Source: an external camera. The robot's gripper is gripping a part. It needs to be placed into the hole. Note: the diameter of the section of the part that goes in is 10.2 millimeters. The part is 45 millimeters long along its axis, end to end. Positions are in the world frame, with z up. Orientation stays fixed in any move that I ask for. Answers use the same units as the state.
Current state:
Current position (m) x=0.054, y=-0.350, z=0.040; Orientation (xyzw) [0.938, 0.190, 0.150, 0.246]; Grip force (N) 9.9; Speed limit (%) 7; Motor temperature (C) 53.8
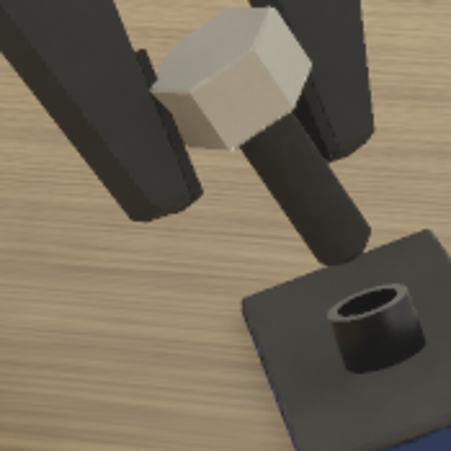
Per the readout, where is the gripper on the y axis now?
-0.350 m
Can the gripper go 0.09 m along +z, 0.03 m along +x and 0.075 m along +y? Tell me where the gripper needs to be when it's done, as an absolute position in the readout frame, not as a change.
x=0.084, y=-0.275, z=0.130
